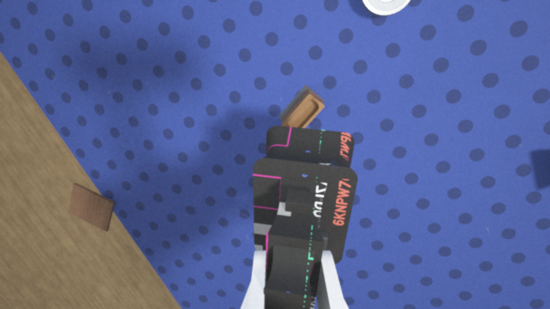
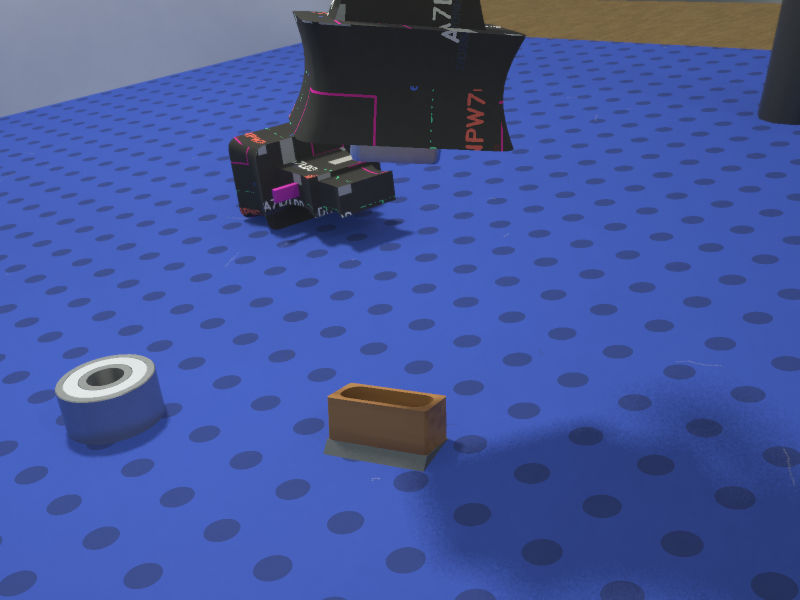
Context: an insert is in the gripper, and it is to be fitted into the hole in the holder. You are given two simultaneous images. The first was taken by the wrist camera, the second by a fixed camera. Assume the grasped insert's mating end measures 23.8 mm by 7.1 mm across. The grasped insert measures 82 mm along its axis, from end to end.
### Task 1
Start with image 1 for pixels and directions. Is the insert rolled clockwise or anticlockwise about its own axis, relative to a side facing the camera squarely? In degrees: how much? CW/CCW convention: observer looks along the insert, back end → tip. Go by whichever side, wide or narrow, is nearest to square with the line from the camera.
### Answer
Anticlockwise, 2°
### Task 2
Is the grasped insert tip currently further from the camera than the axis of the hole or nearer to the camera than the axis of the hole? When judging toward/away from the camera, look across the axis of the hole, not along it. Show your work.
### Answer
Image 1: tip at (307, 169), hole at (302, 116)
Image 2: tip at (394, 160), hole at (386, 396)
Let g be the gap along the axis, d the offset away from image 1's camera, and s the offset to the right in image 1
s ≈ -0.2 mm
In image 1 it looks 27.3 mm out along the axis: 0.36 g + 0.93 d = 27.3
In image 2 it looks 62.2 mm out along the axis: 0.95 g + 0.1 d + 0.31 s = 62.2
Solving: g = 65.1 mm, d = 4.2 mm
Answer: Further
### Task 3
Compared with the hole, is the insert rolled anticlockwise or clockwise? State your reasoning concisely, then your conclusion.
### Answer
Across its tip, its midline runs from (300, 168) to (313, 170)
Matched to the hole, that would run from (302, 165) to (312, 173)
So it's rolled about 36° anticlockwise
Answer: Anticlockwise
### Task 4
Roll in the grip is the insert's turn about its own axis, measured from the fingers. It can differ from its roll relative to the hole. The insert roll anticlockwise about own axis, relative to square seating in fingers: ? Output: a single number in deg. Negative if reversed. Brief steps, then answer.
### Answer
Across its tip, its midline runs from (300, 168) to (313, 170)
Square in the fingers, that would run from (300, 168) to (313, 169)
So it's rolled about 1° clockwise
Answer: -1
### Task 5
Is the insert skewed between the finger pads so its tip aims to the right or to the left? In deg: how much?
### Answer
Right, 10°
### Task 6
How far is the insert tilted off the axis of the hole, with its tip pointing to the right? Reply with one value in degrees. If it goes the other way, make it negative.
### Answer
8
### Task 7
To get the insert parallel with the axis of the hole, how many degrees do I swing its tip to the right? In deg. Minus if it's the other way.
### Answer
-8
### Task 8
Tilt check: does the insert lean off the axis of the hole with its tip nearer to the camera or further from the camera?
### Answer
Nearer
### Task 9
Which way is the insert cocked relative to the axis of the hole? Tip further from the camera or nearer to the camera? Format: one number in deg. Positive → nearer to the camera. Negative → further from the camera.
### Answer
3
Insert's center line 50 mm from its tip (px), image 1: (296, 242)
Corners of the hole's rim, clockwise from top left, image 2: (335, 395), (353, 385), (438, 396), (422, 408)
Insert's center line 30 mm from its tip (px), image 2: (403, 43)
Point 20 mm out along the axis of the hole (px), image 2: (384, 327)
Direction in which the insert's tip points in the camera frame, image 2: [-0.08, 0.94, 0.34]
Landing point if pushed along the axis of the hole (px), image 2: (400, 394)
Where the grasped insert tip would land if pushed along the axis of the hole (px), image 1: (302, 121)
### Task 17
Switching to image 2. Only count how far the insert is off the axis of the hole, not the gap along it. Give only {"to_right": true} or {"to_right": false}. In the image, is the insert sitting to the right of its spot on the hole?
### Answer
{"to_right": true}
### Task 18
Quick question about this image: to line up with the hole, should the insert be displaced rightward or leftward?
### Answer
It should be displaced leftward.
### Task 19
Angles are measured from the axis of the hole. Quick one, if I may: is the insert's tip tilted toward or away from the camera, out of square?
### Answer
Away
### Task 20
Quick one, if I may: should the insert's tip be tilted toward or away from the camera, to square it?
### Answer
Toward
